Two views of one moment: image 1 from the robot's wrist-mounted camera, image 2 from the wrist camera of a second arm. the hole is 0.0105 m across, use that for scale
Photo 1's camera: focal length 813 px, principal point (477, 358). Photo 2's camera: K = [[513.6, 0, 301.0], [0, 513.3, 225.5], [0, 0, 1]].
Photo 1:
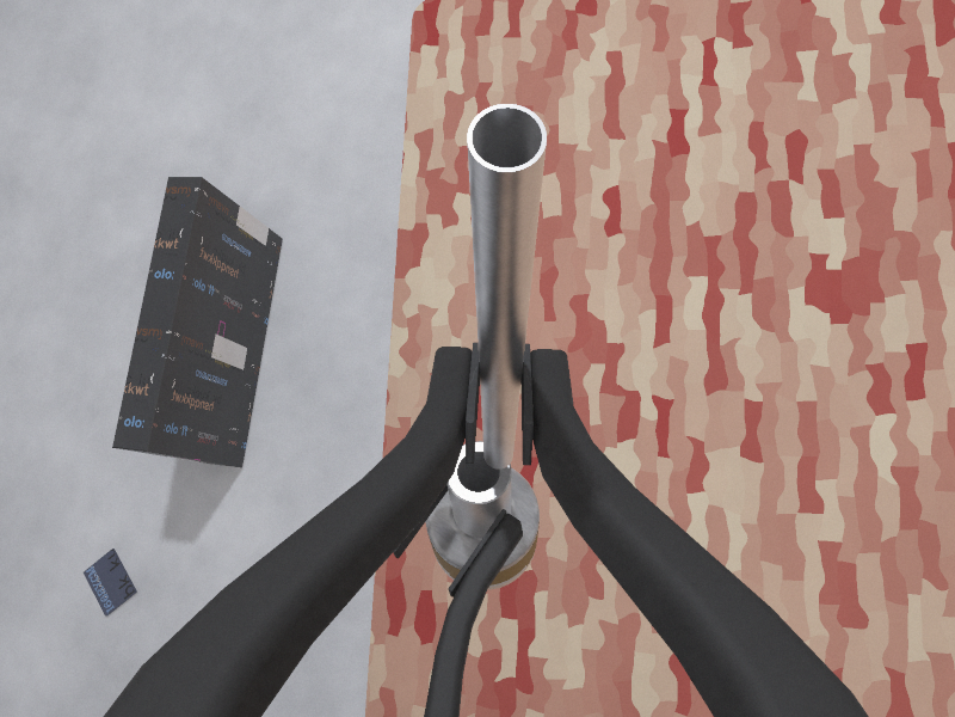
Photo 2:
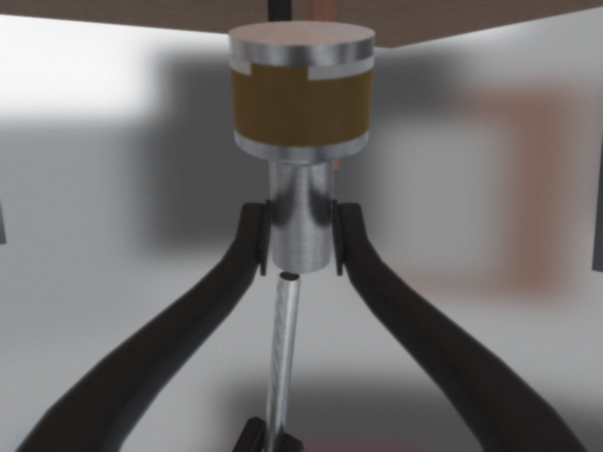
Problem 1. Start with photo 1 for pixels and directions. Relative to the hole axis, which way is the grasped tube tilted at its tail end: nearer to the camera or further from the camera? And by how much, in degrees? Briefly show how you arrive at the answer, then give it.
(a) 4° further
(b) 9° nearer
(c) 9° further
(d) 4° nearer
If it were straight, the grasped tube would be seen about 21° from end-on
It's seen about 12° from end-on
Its tail end leans 21 - 12 = 9° nearer to the camera, so its tip points further from the camera
Answer: b
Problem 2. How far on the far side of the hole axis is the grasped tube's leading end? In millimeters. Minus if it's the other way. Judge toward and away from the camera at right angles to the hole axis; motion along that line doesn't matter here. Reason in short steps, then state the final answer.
Photo 1: tip at (498, 454), hole at (478, 471)
Photo 2: tip at (289, 275), hole at (301, 258)
Let g be the gap along the axis, d the offset away from photo 1's camera, and s the offset to the right in photo 1
s ≈ 5.0 mm
In photo 1 it looks 3.5 mm out along the axis: 0.33 g + 0.94 d - 0.04 s = 3.5
In photo 2 it looks 5.1 mm out along the axis: 0.84 g - 0.43 d - 0.33 s = 5.1
Solving: g = 8.5 mm, d = 0.9 mm
Answer: 0.9
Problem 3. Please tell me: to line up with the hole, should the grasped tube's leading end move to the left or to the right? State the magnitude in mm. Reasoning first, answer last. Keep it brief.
Tip at (498, 454), hole at (478, 471)
Gap along the axis ≈ 8.5 mm
Pushed straight in, it lands at (498, 467)
Its miss has a component of 20.6 px to the right
Scale that way ≈ 4.1 px/mm
Offset = 20.6 / 4.1 = 5.0 mm
Answer: Left, 5.0 mm
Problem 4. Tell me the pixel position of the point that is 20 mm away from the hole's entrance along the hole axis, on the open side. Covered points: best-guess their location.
(475, 441)
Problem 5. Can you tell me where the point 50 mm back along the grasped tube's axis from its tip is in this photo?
(500, 394)
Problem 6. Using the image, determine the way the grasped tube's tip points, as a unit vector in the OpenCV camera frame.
[0.02, 0.33, 0.95]
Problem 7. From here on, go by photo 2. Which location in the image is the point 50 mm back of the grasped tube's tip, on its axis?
(277, 408)
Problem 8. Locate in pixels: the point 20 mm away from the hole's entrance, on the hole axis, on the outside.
(301, 314)
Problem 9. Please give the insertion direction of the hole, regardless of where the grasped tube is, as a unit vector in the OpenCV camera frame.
[0.00, -0.87, -0.49]
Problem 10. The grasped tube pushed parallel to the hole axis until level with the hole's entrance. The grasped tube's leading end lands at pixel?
(289, 251)
